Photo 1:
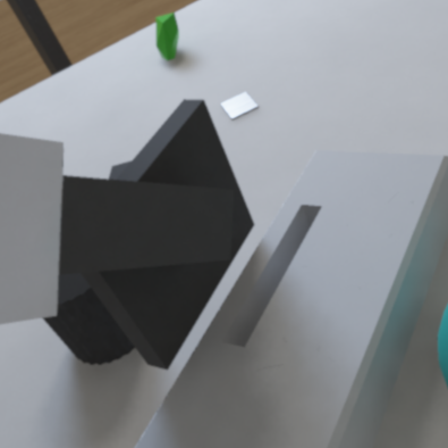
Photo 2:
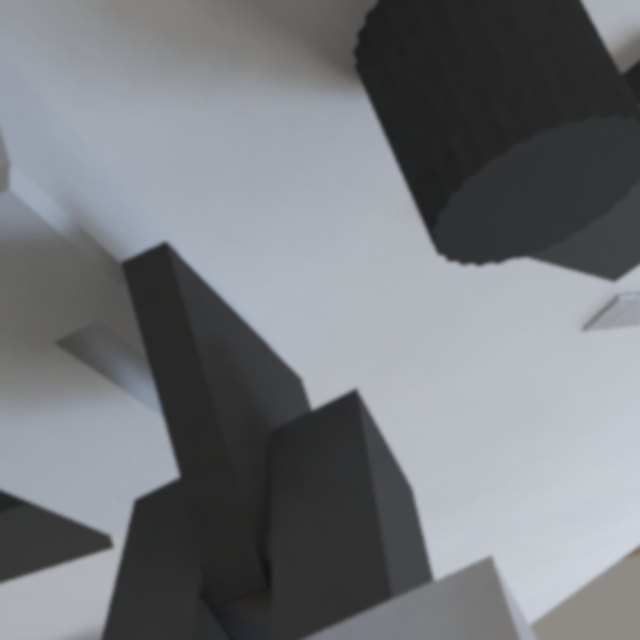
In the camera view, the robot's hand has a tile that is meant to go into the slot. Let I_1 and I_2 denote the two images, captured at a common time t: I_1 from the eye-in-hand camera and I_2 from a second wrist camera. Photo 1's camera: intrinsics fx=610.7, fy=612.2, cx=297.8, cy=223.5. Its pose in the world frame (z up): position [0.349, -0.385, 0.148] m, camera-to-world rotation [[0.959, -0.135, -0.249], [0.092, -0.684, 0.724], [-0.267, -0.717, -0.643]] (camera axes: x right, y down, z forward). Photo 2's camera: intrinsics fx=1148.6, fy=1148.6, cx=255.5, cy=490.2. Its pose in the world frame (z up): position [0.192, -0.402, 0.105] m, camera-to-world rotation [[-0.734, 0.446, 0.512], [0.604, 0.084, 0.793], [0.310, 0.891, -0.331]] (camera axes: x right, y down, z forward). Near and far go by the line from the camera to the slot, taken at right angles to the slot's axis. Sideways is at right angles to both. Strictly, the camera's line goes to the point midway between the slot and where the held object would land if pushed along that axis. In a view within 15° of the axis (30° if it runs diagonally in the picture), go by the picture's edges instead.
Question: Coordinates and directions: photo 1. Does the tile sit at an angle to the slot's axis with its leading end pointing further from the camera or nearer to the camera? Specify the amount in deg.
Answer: 2.3° further
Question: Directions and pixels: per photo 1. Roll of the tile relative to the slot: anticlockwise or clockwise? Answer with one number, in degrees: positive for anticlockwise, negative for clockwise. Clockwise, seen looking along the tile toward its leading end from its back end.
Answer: 0.8
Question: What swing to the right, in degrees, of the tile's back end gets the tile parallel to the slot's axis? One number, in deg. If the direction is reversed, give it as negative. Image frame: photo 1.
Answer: -1.0
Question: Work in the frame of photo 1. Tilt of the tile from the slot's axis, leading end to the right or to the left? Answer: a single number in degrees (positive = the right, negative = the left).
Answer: -1.0
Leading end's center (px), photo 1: [206, 289]
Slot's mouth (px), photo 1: [276, 268]
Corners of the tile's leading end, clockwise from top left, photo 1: [237, 222], [255, 225], [168, 370], [148, 365]
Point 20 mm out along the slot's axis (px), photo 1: [255, 220]
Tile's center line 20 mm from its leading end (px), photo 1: [181, 243]
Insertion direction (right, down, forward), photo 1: [0.27, 0.72, 0.64]
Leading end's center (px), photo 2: [223, 327]
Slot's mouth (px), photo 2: [157, 390]
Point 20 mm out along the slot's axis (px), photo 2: [192, 497]
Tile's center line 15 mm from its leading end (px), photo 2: [249, 414]
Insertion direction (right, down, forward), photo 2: [-0.31, -0.89, 0.33]
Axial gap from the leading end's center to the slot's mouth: 1.8 mm
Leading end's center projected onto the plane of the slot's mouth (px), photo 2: [220, 317]
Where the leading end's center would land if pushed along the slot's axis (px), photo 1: [208, 293]
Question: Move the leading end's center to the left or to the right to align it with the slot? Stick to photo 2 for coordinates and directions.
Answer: Left
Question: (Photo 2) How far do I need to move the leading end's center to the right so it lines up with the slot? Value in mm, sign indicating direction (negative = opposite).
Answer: -13.3
